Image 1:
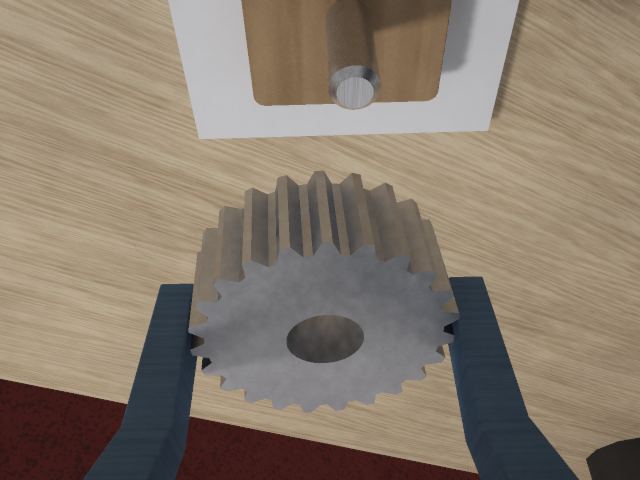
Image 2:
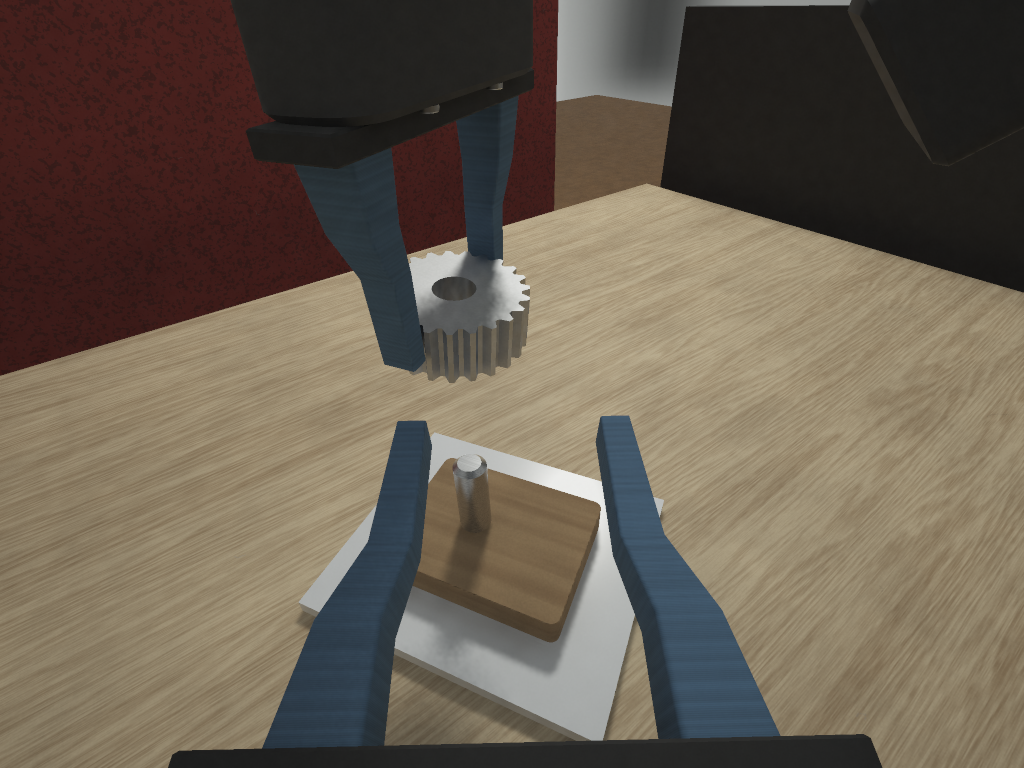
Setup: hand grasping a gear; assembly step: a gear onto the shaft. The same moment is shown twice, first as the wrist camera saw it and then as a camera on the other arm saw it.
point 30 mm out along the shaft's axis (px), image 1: (362, 175)
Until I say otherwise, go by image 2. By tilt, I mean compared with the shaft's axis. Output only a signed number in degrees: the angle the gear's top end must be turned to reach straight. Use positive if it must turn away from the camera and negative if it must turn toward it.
6
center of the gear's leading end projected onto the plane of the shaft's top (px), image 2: (467, 441)
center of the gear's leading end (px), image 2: (455, 334)
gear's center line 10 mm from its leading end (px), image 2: (454, 310)
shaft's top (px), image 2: (469, 462)
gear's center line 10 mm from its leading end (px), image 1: (322, 305)
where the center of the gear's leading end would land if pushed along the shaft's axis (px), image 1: (315, 113)
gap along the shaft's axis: 50.4 mm
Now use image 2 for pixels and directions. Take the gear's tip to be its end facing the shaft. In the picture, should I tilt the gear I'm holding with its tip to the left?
No
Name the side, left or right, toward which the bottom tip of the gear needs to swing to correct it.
right
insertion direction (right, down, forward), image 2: [0.03, 0.79, 0.61]
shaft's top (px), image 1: (355, 93)
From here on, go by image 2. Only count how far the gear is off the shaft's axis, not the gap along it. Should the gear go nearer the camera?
Yes
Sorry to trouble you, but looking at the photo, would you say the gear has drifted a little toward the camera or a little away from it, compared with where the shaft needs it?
away
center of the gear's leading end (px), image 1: (318, 267)
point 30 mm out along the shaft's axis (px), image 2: (462, 402)
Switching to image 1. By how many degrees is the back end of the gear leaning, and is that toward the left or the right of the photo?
3°, toward the right.
